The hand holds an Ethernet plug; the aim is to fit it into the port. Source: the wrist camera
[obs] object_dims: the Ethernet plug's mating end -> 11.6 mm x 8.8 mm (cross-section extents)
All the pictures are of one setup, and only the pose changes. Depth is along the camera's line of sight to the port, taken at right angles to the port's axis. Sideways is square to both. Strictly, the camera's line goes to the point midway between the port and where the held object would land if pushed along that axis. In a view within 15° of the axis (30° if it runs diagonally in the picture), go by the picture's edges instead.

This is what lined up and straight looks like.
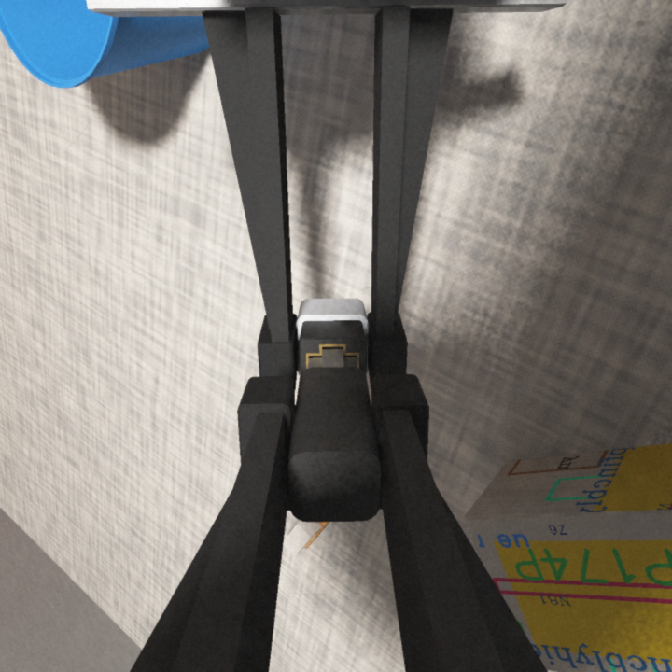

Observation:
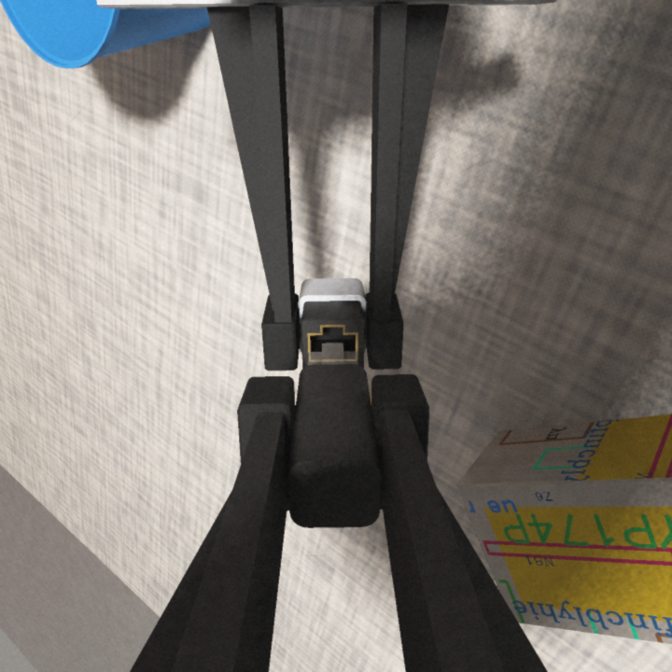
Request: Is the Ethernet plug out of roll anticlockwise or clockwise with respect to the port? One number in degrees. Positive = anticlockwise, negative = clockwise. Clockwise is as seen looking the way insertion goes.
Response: 0
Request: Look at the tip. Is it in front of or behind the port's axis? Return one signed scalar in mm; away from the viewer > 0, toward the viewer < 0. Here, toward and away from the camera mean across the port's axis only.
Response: -0.1
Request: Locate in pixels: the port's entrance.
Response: (332, 347)
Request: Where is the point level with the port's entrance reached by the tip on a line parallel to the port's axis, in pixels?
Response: (332, 346)

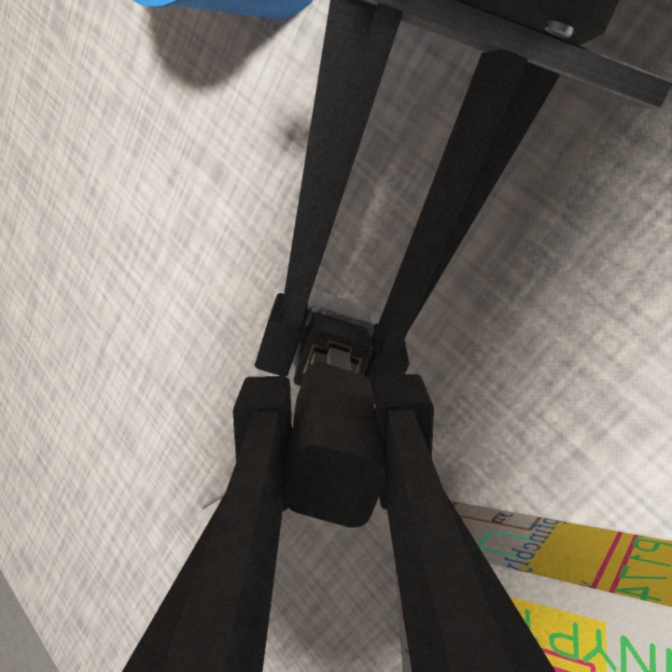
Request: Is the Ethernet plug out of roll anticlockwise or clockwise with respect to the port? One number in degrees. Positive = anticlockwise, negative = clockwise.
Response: 0
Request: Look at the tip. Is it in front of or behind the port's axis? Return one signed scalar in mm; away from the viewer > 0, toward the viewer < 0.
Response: 0.0
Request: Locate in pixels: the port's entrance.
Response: (332, 365)
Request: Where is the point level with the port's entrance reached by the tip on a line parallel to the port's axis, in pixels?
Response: (332, 365)

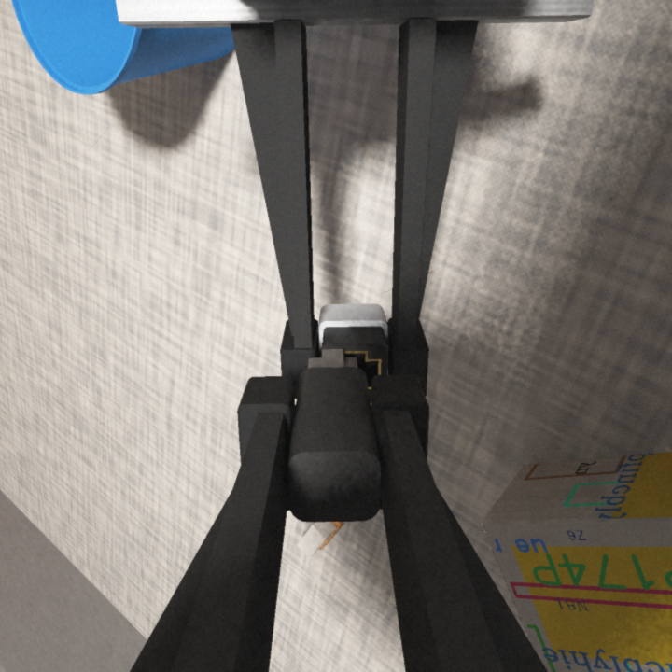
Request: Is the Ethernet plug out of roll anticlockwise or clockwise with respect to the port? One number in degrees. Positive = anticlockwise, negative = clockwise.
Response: 0
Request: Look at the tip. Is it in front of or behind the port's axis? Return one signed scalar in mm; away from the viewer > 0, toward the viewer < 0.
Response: -2.1
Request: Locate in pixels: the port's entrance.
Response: (354, 374)
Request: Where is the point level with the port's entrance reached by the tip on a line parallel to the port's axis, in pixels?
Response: (332, 366)

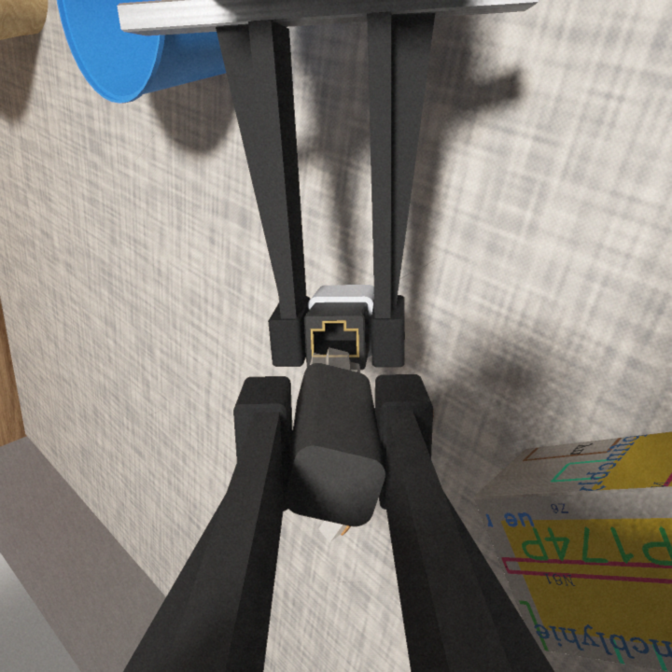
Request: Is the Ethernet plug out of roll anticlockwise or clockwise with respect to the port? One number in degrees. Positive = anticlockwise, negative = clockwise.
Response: -17
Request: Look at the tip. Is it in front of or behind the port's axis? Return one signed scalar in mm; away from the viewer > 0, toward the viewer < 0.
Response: 1.4
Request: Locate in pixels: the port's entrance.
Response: (334, 343)
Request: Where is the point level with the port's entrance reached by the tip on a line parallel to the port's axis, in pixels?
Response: (340, 350)

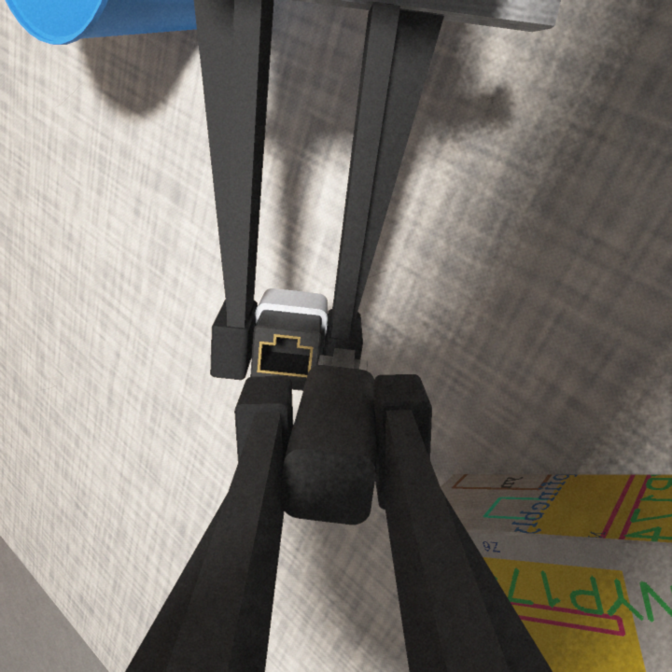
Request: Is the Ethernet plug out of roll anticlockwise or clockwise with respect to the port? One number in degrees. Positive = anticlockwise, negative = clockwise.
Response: 1
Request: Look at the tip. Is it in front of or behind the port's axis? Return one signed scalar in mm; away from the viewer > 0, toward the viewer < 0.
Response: 1.2
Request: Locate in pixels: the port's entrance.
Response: (284, 359)
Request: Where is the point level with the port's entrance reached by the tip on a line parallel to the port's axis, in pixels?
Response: (342, 368)

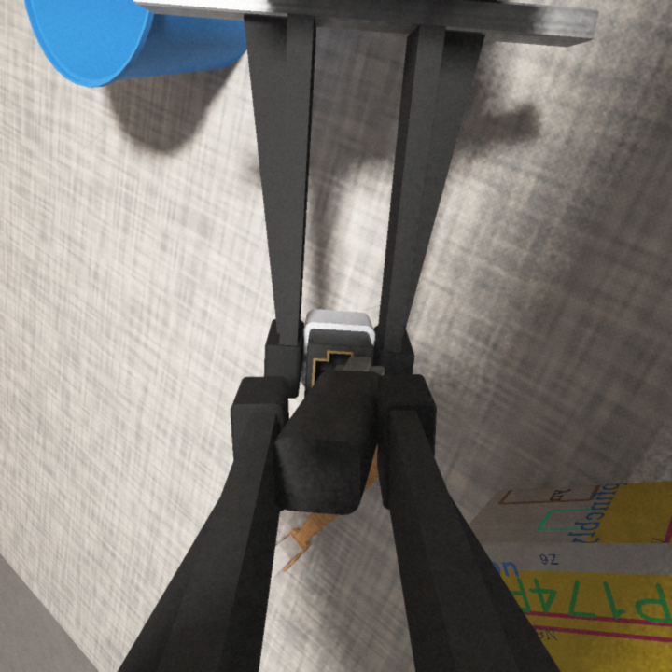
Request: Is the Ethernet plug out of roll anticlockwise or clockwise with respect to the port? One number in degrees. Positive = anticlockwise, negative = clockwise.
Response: 5
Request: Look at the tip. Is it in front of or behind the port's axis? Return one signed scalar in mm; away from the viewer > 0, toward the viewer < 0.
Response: 1.0
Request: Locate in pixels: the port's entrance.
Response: (338, 375)
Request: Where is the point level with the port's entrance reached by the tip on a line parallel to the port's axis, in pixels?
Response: (360, 376)

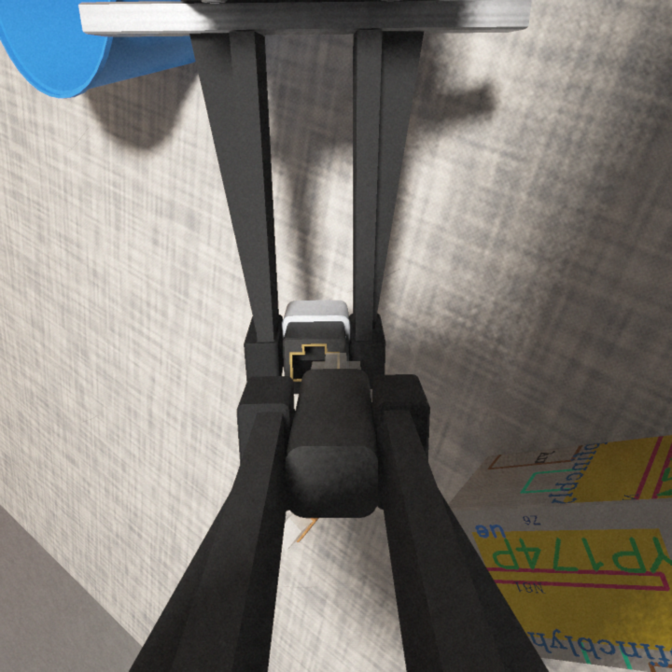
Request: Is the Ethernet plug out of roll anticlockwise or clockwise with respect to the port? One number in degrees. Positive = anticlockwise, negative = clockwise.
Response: 0
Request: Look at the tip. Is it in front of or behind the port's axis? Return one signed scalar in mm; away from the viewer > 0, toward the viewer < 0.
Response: -1.8
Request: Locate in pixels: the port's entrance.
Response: (314, 366)
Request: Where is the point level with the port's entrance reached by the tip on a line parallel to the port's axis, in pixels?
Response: (336, 360)
